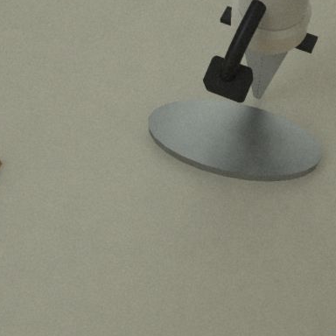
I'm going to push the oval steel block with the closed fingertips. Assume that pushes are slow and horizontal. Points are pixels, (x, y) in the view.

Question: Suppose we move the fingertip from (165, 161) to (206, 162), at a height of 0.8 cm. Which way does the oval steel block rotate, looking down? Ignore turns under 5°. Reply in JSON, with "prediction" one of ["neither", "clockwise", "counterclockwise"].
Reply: {"prediction": "neither"}
